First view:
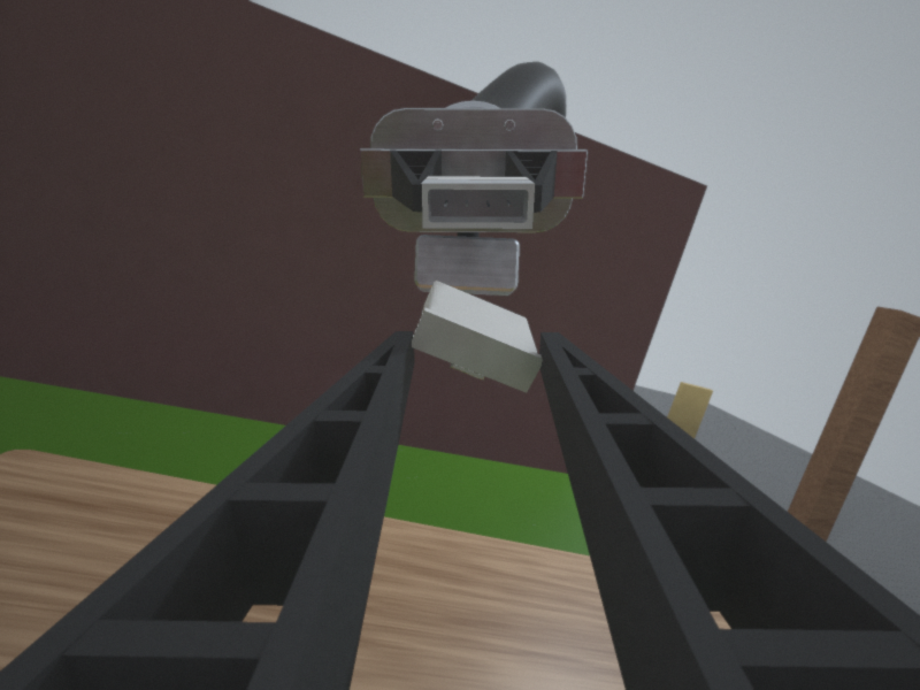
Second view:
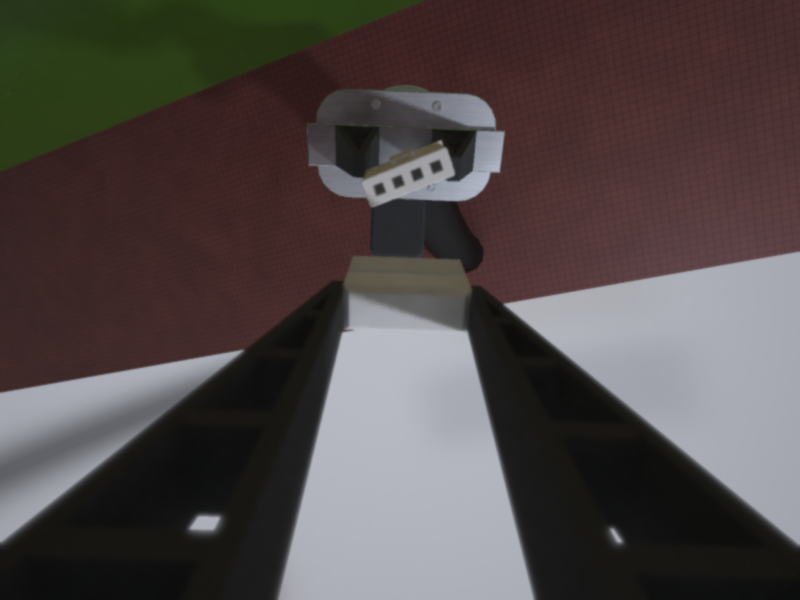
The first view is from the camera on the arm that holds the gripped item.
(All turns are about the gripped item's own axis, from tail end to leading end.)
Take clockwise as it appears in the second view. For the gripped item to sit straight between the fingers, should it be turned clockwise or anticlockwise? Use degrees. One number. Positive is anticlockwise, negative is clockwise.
-23.1
